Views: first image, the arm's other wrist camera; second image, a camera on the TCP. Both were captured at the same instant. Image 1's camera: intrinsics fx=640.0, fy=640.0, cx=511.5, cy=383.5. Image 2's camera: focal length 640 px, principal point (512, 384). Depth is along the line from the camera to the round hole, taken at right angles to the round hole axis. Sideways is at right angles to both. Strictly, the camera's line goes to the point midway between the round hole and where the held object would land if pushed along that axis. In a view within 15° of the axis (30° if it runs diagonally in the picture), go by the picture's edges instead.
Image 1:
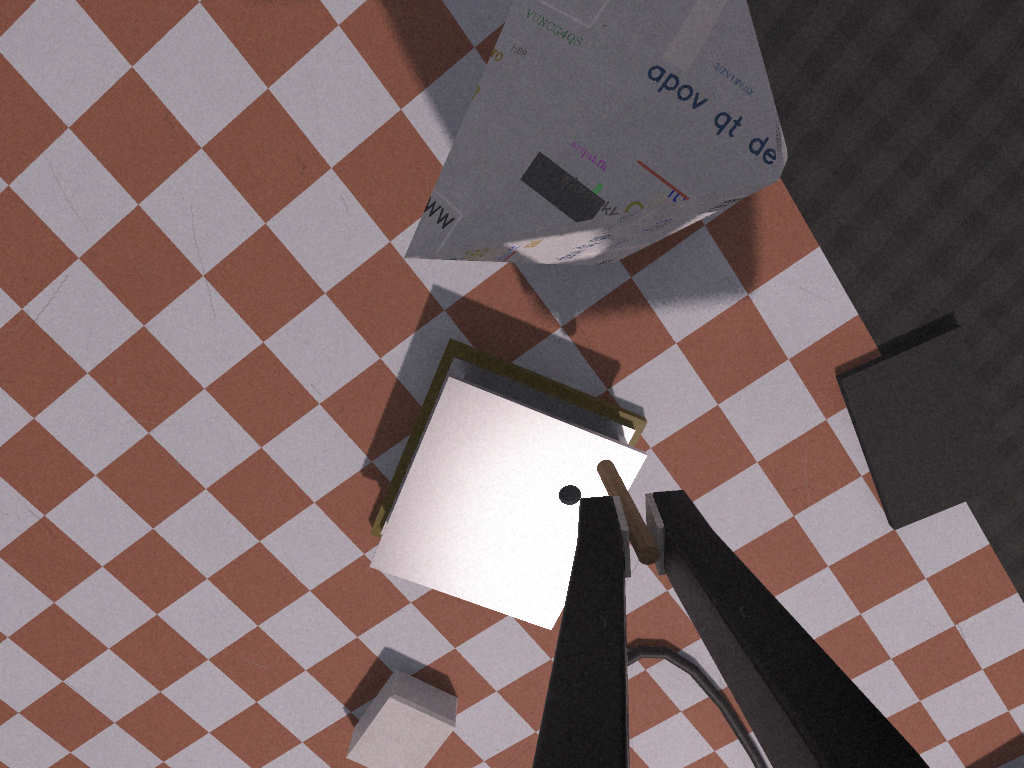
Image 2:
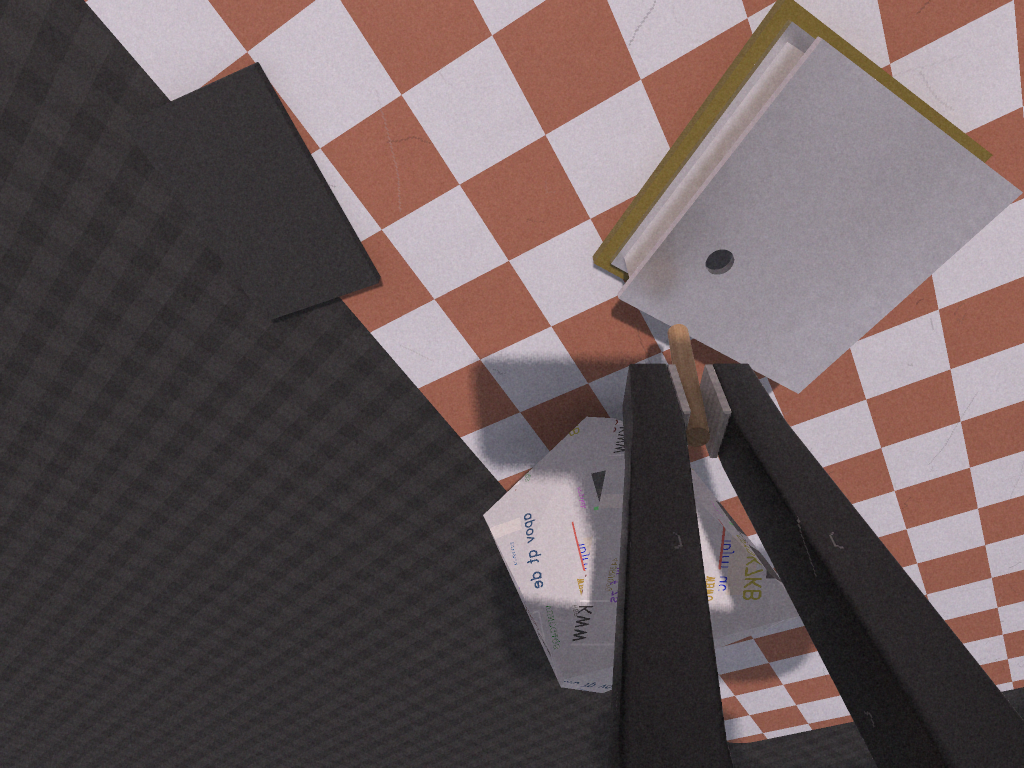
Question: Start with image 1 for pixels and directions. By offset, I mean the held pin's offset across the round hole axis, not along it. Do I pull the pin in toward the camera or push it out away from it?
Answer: Push it out away from the camera, 12.2 mm.
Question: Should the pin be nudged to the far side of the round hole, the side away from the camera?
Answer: Yes
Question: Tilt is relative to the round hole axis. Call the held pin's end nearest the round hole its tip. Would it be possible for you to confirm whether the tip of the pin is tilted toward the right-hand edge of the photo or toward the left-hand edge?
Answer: It is tilted toward the left-hand edge.
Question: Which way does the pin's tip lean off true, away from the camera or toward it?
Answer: Toward
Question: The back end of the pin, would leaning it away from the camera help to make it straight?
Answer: No
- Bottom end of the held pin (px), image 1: (605, 467)
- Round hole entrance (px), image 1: (569, 495)
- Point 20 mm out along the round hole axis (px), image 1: (576, 531)
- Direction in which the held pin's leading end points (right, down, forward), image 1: [-0.11, -0.37, 0.92]
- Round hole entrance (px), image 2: (719, 262)
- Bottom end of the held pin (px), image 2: (677, 332)
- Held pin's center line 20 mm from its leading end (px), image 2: (686, 379)
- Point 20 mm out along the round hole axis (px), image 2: (741, 305)
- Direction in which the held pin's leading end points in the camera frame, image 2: [0.12, -0.58, 0.81]
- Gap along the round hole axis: 10.8 mm
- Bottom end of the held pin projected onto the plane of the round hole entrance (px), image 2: (670, 309)
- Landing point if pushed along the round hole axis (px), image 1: (600, 450)
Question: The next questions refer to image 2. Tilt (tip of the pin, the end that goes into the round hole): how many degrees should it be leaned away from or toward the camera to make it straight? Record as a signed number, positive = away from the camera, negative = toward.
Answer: -5°
